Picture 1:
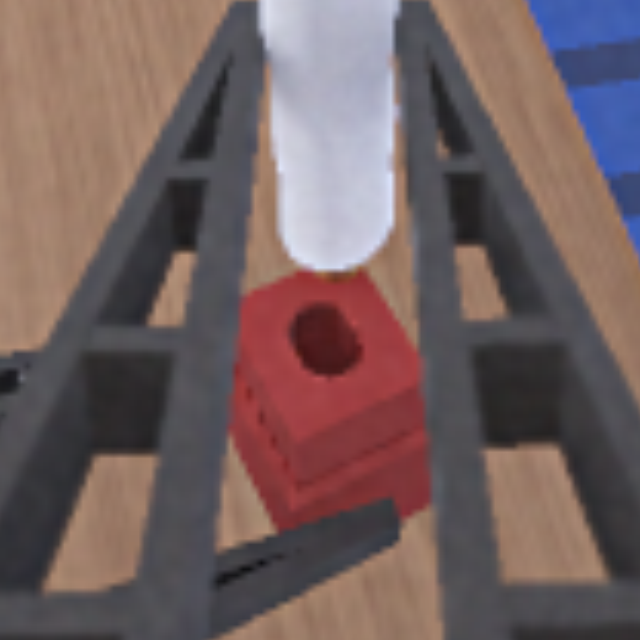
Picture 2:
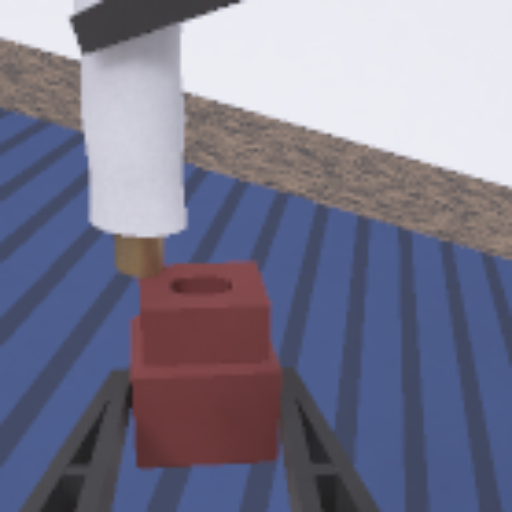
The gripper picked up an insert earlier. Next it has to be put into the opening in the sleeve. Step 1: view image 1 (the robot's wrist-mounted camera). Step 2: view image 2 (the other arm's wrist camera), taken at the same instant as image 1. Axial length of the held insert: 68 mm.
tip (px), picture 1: (339, 253)
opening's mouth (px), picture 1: (325, 339)
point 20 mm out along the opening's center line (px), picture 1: (318, 210)
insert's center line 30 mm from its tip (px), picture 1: (331, 46)
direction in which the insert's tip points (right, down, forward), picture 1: [0.02, 0.73, 0.68]
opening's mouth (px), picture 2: (201, 284)
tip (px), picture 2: (139, 268)
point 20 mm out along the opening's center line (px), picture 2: (200, 131)
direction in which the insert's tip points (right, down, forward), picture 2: [0.00, 0.86, 0.50]
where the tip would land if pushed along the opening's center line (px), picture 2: (139, 269)
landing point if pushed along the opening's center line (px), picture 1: (339, 254)
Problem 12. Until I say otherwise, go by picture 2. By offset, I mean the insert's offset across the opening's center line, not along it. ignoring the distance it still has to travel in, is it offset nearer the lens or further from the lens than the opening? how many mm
further from the lens, 5.4 mm
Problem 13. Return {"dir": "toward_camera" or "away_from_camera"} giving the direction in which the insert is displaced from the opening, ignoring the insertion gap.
{"dir": "away_from_camera"}
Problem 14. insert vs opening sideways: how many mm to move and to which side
8.3 mm, right
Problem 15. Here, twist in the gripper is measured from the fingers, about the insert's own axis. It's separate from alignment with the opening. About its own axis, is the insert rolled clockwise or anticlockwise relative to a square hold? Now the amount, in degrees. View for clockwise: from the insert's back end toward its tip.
clockwise, 15°
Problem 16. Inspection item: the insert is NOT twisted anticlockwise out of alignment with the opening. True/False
True
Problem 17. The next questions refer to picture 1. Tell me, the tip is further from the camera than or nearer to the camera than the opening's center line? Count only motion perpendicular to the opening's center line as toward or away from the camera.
further
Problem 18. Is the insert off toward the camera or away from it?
away
